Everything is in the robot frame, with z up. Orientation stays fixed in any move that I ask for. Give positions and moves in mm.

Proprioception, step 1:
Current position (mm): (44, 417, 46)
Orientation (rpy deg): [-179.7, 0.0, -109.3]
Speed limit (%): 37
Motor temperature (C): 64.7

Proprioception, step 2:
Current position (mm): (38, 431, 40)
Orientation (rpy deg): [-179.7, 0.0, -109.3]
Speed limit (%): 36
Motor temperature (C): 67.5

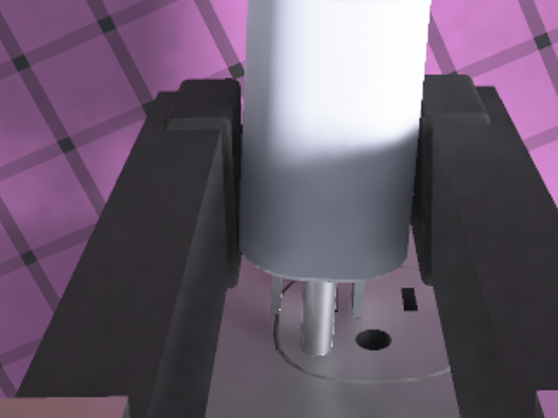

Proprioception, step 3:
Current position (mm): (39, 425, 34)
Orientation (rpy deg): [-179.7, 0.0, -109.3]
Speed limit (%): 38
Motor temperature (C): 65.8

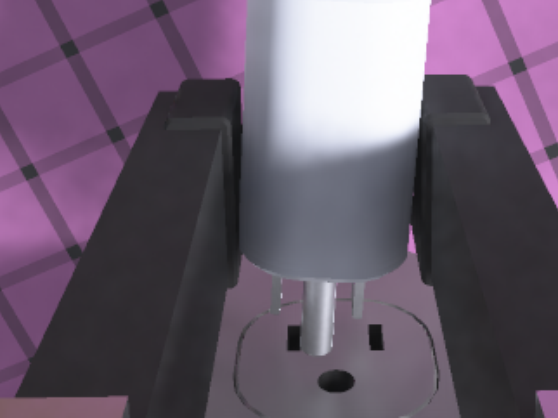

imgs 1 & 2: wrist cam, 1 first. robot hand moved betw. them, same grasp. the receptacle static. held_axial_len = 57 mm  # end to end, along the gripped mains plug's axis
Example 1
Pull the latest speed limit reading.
38%
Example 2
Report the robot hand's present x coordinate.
39 mm
